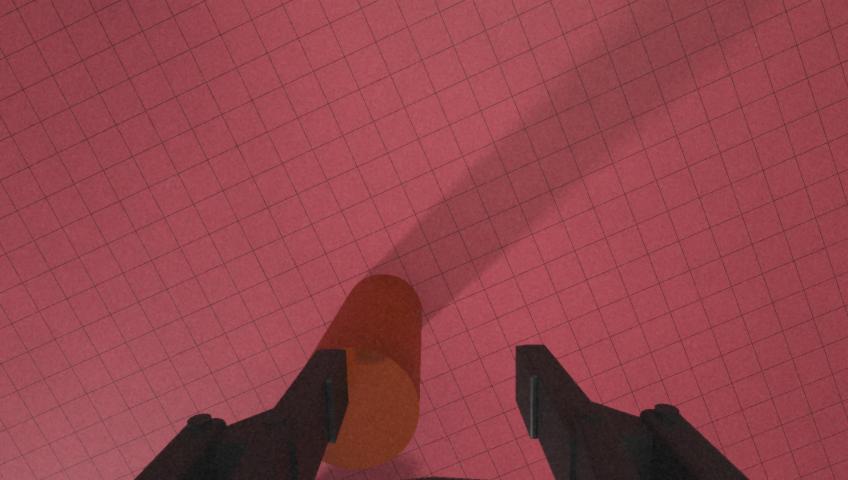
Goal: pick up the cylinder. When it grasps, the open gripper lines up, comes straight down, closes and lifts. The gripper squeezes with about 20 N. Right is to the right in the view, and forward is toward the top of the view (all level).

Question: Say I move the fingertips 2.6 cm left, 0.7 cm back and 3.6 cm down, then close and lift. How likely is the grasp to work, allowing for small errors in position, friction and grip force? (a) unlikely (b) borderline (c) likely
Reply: c
